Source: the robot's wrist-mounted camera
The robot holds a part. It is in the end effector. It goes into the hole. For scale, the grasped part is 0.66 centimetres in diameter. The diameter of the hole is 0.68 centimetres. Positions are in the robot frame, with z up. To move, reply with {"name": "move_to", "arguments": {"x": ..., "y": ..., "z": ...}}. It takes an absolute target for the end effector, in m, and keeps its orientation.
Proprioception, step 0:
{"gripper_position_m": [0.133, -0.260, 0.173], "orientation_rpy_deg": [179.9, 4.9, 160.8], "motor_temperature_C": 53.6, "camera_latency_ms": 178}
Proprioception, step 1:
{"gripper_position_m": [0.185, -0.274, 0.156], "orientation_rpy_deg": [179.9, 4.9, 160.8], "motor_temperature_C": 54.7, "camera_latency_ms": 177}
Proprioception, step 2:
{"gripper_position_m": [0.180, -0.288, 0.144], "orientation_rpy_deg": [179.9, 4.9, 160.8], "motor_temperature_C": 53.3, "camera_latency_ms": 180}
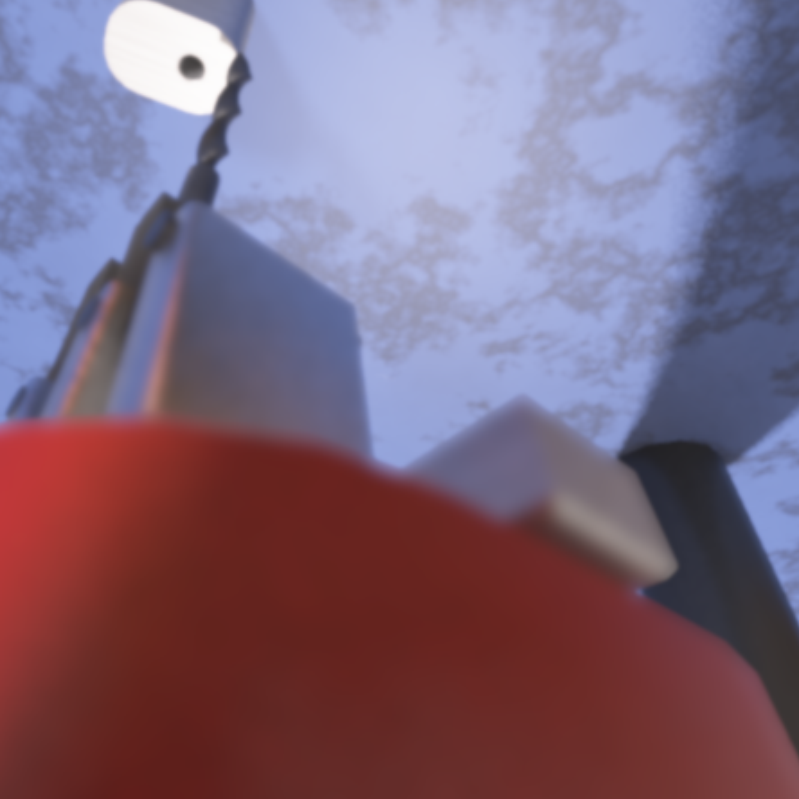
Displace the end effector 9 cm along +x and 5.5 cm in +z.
{"name": "move_to", "arguments": {"x": 0.270, "y": -0.288, "z": 0.199}}
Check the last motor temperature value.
53.3 C
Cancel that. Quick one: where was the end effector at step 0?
[0.133, -0.260, 0.173]
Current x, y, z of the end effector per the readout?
[0.180, -0.288, 0.144]
